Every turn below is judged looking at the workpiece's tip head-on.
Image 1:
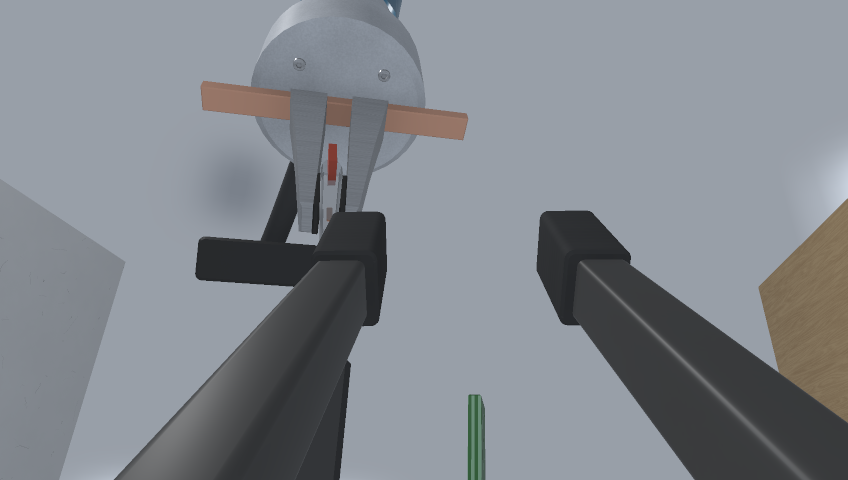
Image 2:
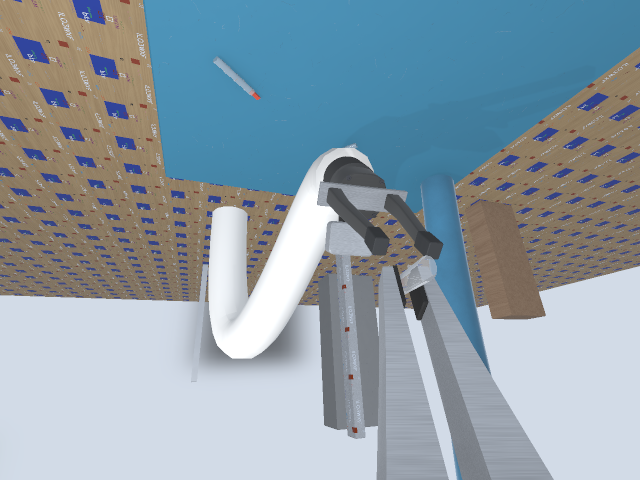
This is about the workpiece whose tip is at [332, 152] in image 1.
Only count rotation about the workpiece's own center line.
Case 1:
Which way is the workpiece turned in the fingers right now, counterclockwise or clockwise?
Counterclockwise

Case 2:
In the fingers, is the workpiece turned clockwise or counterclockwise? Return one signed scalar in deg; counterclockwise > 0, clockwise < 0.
6
